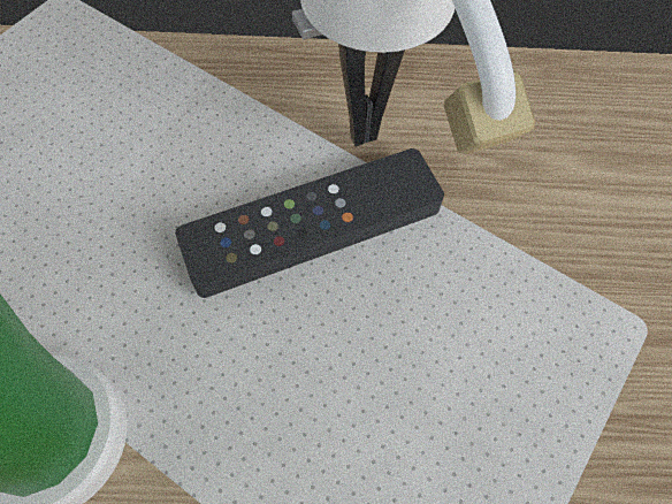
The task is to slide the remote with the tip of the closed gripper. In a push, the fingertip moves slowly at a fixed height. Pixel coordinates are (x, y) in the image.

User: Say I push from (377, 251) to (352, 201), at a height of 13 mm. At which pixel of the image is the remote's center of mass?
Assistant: (312, 219)

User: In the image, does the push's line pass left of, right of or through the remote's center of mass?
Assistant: Right of it

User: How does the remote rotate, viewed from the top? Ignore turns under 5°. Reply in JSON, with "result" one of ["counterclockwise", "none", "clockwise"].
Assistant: {"result": "counterclockwise"}
